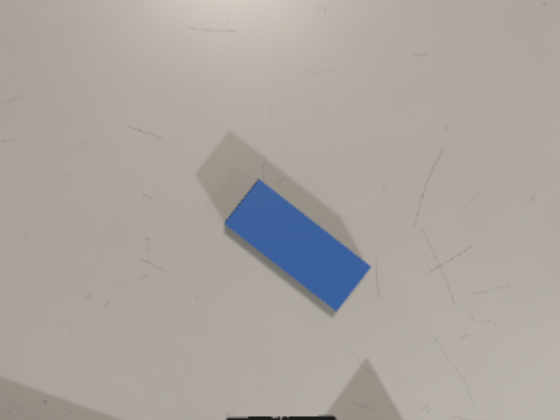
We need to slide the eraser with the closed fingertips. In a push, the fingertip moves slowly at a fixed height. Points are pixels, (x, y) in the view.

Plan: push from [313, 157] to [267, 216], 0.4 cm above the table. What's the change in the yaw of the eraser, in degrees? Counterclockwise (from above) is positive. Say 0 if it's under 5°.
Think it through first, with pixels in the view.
In the view, it goes mostly down.
The center of mass is at [296, 244].
The push's line passes left of the center of mass.
Pushing down, left of the center of mass, turns it counterclockwise.
Answer: 38
